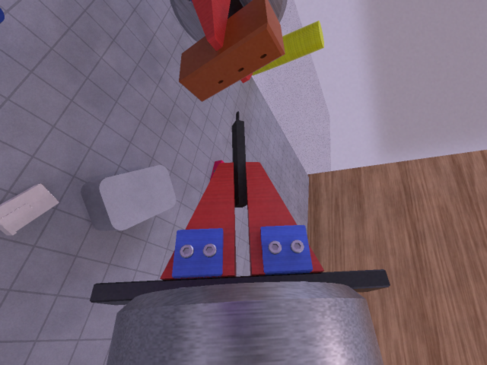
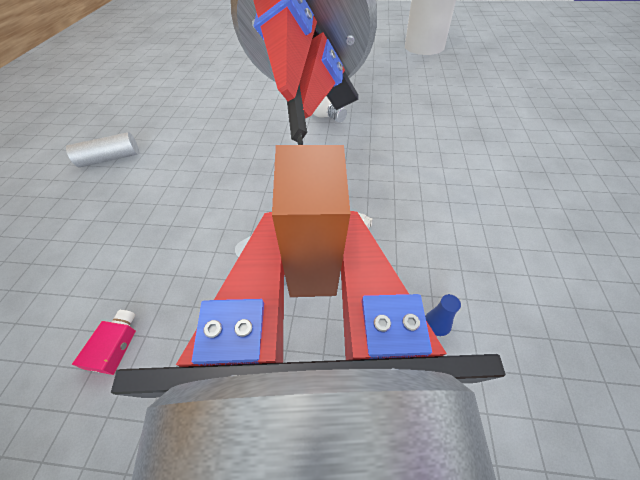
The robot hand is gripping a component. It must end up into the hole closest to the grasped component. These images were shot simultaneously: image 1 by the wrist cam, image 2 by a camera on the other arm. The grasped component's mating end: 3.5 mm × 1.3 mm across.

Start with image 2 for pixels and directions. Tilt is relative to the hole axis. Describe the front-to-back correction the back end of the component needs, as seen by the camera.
Leaning toward the camera
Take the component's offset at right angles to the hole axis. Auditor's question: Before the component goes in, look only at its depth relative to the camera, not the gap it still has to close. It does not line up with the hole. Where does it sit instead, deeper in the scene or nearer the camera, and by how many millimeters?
Deeper in the scene, 4 mm
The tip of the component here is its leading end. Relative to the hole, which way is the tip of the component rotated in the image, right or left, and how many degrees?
Right, 5.4 degrees
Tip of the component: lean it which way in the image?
Left
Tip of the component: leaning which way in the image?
Right
